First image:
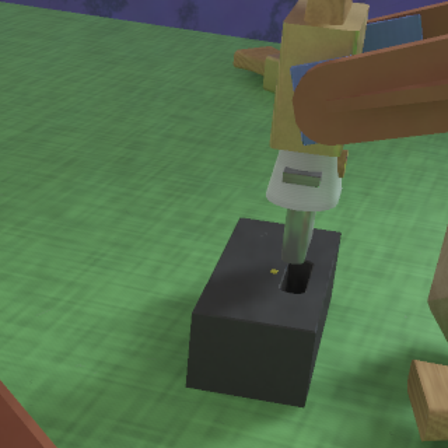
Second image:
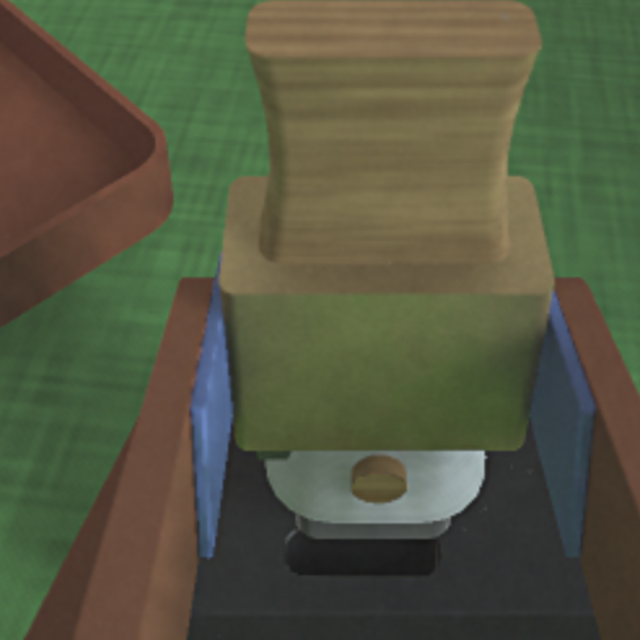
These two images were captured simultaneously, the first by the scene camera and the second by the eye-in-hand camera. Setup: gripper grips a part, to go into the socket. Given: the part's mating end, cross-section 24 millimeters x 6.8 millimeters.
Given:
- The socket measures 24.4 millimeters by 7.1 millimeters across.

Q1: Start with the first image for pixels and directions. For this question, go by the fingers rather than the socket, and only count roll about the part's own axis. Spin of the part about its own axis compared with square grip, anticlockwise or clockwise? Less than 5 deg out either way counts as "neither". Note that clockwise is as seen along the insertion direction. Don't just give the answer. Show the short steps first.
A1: Across its lower end, its midline runs from (285, 246) to (307, 250)
Square in the fingers, that would run from (285, 246) to (307, 250)
So it's rolled about 0°
So: neither
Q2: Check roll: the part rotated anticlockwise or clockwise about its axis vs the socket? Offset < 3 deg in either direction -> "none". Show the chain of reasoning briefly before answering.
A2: Across its lower end, its midline runs from (285, 246) to (307, 250)
Matched to the socket, that would run from (285, 246) to (307, 250)
So it's rolled about 0°
So: none
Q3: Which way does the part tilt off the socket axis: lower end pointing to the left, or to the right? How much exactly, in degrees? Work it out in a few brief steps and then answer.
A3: Lower end at (296, 248)
50 mm back along its center line: (320, 72)
If it were straight, that would be at (320, 72)
The difference has a component of 0.1 px to the right
At about 3.81 px/mm, that's 0.1 / 3.81 = 0.0 mm
Its rear end leans asin(0.0 / 50) = 0° that way
So: 0 deg
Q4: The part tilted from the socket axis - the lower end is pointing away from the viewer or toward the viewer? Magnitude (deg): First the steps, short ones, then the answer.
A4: Lower end at (296, 248)
50 mm back along its center line: (320, 72)
If it were straight, that would be at (320, 72)
The difference has a component of 0.1 px toward the viewer
At about 0.9 px/mm, that's 0.1 / 0.9 = 0.1 mm
Its rear end leans asin(0.1 / 50) = 0° that way
So: 0 deg
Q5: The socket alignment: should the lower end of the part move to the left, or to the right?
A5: Right
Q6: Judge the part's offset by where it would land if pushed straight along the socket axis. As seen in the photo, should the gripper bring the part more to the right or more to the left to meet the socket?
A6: It should bring it more to the right.
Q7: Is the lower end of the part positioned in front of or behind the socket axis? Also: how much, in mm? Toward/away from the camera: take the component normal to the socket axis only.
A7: 1.7 mm behind
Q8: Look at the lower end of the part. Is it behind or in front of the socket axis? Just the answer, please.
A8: Behind
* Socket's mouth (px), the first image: (297, 275)
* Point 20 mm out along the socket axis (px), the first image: (306, 210)
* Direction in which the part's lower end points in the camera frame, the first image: [-0.07, 0.85, 0.52]
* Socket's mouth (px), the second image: (362, 551)
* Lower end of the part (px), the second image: (372, 517)
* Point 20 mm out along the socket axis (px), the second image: (364, 482)
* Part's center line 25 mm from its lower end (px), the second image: (376, 425)
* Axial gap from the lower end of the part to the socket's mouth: 7.7 mm
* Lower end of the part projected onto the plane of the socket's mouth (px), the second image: (371, 543)
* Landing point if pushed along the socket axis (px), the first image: (293, 272)
